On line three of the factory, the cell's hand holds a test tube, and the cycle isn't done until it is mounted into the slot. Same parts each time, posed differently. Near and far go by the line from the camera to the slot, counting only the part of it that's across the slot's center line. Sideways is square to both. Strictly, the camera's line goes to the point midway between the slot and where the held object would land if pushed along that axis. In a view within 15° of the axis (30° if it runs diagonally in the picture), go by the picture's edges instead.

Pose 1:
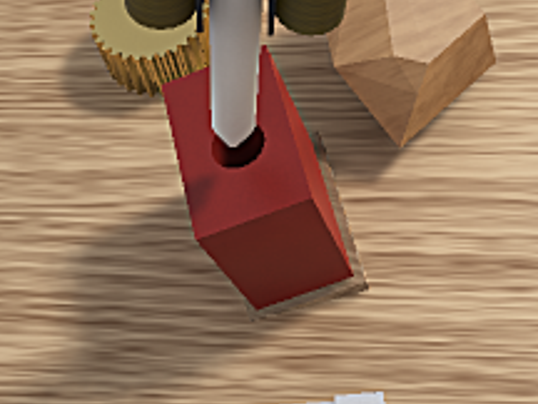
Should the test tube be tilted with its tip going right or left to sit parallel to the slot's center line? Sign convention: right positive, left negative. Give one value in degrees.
17
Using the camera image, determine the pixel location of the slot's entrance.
(237, 144)
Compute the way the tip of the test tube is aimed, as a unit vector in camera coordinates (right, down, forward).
[-0.08, 0.43, 0.90]
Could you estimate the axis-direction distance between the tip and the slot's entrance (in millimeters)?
6.6

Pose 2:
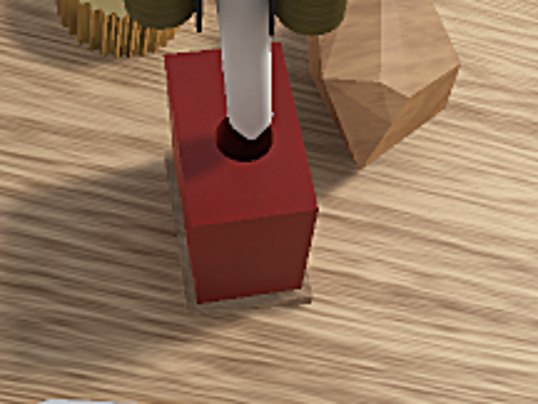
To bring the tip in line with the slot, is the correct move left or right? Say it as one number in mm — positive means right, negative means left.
-1.6
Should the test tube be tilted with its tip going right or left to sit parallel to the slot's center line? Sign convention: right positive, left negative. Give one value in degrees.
-4
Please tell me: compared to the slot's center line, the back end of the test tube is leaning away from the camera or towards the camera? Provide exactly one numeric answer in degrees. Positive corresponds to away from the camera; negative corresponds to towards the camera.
-2
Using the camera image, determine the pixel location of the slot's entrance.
(244, 136)
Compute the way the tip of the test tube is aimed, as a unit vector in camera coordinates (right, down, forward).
[-0.02, 0.39, 0.92]
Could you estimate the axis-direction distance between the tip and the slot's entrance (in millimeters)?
0.2

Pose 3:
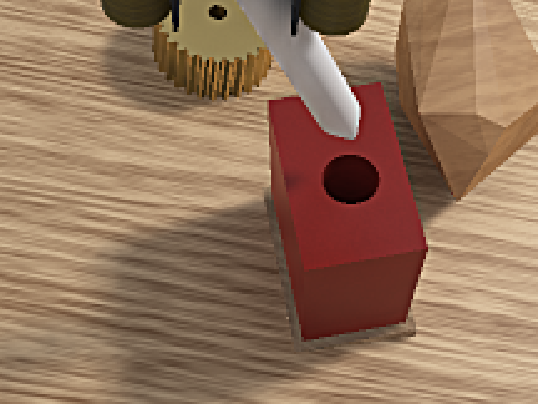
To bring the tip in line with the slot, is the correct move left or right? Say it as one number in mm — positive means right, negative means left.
0.8
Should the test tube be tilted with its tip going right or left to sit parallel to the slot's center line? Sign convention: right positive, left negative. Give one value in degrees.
-21
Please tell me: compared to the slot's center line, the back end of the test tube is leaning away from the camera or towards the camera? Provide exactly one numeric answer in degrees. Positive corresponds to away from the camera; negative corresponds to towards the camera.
-3
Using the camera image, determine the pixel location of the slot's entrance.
(350, 178)
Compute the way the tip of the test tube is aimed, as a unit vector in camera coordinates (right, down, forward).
[0.36, 0.39, 0.85]
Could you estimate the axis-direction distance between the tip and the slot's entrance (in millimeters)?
9.4
